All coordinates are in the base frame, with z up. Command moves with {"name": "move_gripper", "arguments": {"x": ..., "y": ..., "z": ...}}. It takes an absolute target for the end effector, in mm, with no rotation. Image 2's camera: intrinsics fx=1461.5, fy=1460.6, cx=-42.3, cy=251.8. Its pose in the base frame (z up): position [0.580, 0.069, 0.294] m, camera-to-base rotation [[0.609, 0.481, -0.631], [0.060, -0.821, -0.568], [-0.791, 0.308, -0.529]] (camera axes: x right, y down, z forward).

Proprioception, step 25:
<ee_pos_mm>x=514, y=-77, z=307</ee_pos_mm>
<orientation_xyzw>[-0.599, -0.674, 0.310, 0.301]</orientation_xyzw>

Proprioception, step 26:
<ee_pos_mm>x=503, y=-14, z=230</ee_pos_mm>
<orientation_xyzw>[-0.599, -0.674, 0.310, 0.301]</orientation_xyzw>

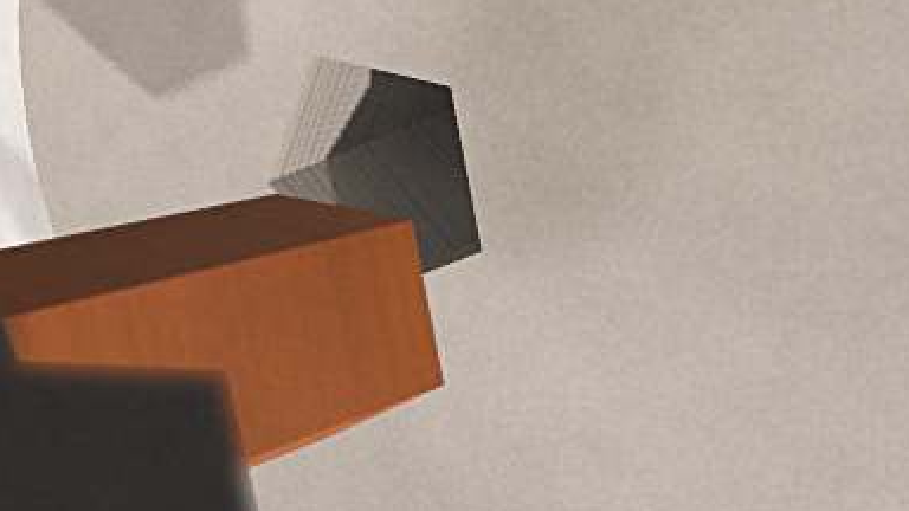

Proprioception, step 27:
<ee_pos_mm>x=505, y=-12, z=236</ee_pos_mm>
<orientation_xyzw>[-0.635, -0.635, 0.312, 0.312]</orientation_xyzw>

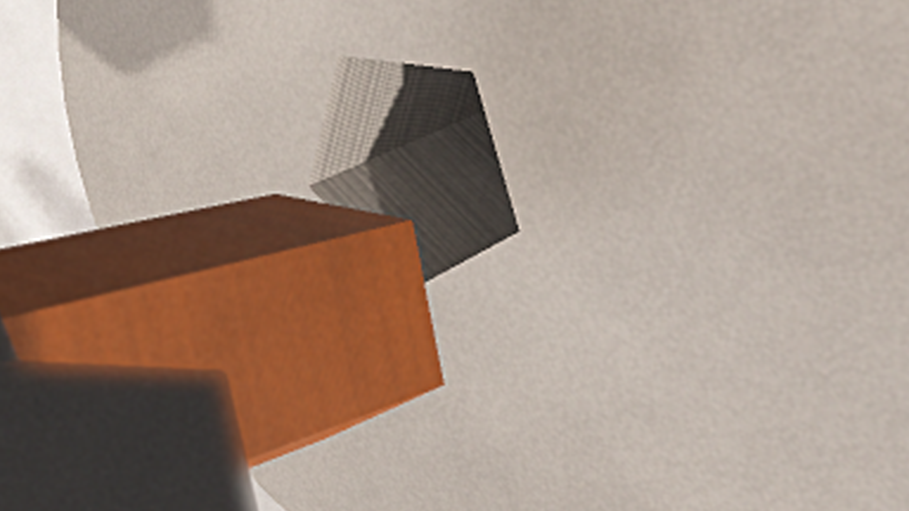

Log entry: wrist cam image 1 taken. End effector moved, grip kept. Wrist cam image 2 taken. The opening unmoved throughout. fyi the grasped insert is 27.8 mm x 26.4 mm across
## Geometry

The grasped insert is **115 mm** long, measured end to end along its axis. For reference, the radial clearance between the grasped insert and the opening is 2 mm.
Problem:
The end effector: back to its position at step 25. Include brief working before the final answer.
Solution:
Now at x=505, y=-12, z=236
Move by x=9, y=-65, z=71
x: 505 + 9 = 514
y: -12 - 65 = -77
z: 236 + 71 = 307
Answer: {"name": "move_gripper", "arguments": {"x": 514, "y": -77, "z": 307}}
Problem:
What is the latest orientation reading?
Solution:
[-0.635, -0.635, 0.312, 0.312]
